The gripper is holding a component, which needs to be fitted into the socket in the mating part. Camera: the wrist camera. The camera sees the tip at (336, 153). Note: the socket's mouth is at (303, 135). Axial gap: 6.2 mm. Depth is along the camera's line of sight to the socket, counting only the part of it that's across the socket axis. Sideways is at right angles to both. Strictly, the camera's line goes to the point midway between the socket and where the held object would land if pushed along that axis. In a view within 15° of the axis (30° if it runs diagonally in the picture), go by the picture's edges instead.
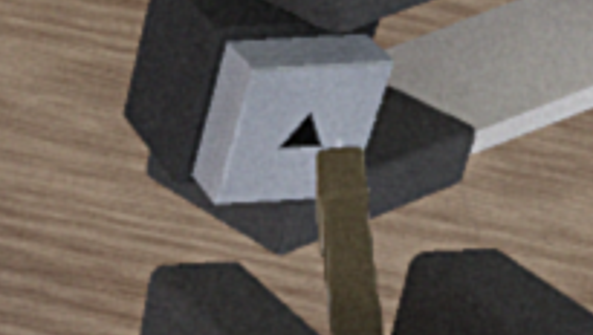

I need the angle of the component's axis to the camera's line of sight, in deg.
27
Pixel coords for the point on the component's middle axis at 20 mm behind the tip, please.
(346, 245)
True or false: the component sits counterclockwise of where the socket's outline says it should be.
True.
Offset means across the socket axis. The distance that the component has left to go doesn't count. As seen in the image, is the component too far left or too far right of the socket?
Too far right
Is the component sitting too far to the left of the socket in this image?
No
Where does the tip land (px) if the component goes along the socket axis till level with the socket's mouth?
(311, 126)
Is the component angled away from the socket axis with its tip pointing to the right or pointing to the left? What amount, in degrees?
14 deg right
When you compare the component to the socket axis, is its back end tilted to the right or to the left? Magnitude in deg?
14 deg left
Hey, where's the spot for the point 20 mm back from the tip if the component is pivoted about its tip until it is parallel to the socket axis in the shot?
(425, 248)
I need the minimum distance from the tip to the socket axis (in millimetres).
1.2
